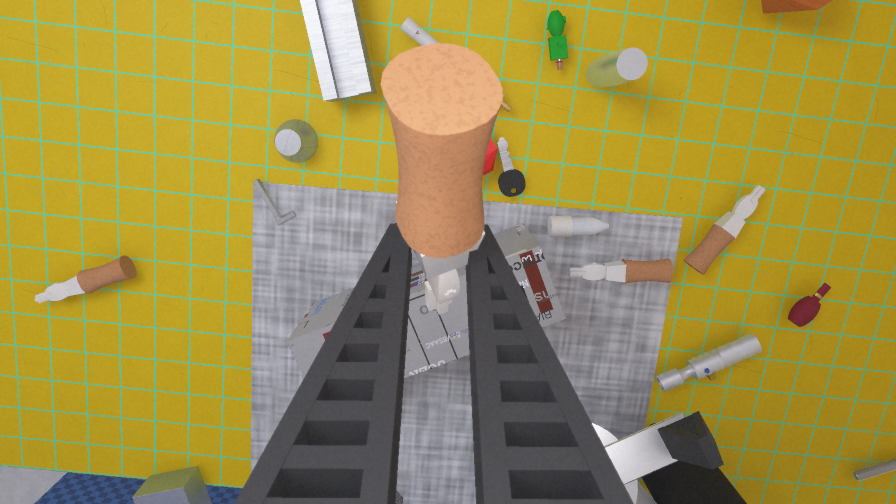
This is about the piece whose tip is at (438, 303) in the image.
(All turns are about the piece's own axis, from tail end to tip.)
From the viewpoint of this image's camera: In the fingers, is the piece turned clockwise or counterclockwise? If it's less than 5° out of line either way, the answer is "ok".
counterclockwise
